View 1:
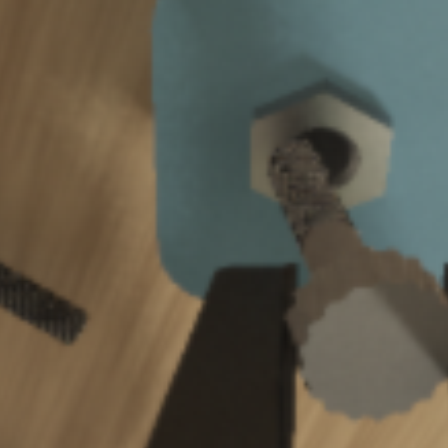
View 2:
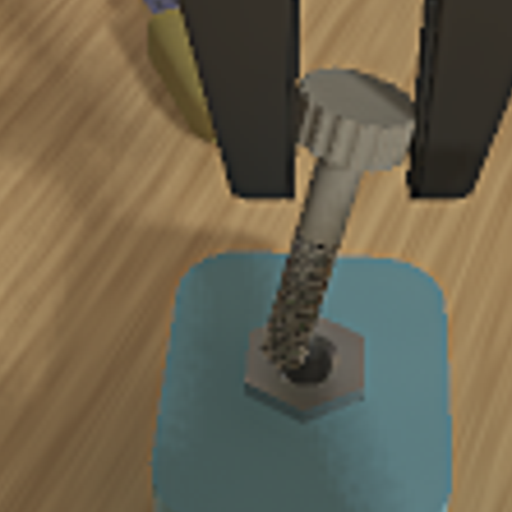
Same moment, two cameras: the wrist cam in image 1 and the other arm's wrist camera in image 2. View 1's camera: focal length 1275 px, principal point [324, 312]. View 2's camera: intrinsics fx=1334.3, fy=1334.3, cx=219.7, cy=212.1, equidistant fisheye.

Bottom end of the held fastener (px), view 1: [292, 163]
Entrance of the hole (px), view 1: [319, 159]
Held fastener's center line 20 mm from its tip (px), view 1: [333, 251]
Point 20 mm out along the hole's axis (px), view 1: [319, 280]
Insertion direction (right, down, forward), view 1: [0.00, -0.69, 0.73]
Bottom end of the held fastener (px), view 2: [282, 353]
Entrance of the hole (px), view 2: [305, 358]
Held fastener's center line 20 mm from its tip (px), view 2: [321, 225]
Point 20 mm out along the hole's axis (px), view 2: [311, 247]
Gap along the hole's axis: 0.9 mm
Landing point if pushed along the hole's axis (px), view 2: [282, 358]
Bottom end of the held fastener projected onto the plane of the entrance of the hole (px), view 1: [292, 158]
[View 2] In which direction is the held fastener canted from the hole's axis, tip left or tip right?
Left
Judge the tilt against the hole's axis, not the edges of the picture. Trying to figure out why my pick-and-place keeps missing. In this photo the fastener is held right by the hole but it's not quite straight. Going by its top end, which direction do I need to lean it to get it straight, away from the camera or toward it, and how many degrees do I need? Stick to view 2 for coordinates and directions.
Toward the camera, 12°
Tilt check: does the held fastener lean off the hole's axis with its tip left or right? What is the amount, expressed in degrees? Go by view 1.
13° left
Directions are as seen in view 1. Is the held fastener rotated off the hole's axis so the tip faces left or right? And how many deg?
13° left
